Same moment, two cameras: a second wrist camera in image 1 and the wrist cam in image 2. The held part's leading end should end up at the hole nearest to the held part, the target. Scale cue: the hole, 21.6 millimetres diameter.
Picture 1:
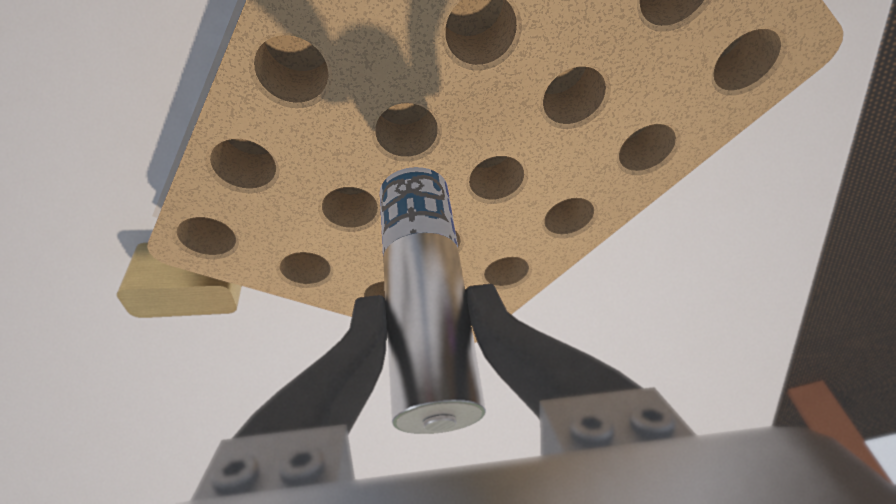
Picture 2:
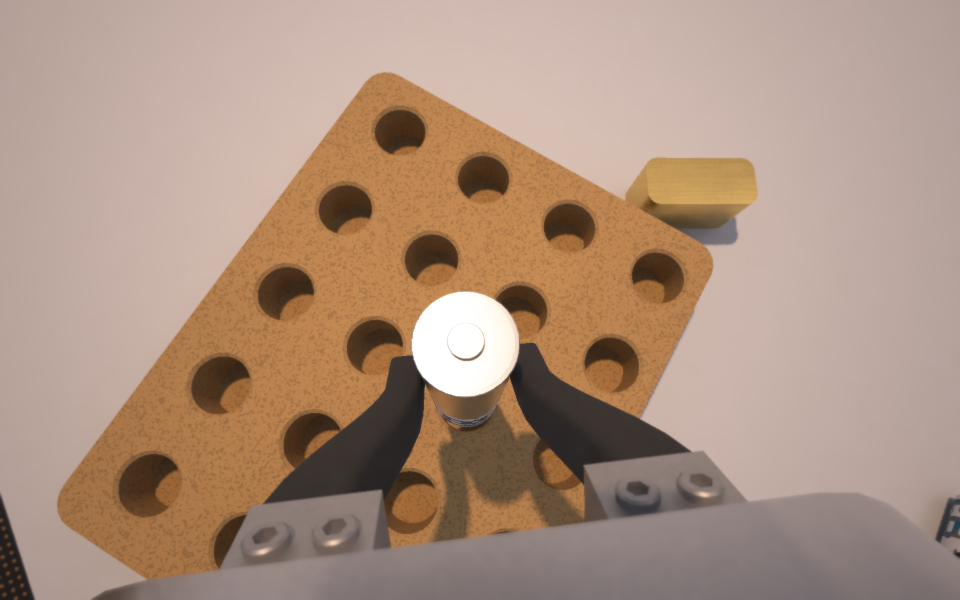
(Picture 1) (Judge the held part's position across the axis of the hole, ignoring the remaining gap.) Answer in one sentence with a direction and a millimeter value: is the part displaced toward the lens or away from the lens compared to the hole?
It is displaced 1.8 mm away from the lens.

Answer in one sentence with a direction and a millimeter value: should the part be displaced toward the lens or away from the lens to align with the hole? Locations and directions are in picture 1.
It should be displaced 1.8 mm toward the lens.

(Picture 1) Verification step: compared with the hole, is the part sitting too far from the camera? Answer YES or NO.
YES

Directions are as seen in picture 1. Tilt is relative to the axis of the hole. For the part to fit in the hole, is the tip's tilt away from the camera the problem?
No
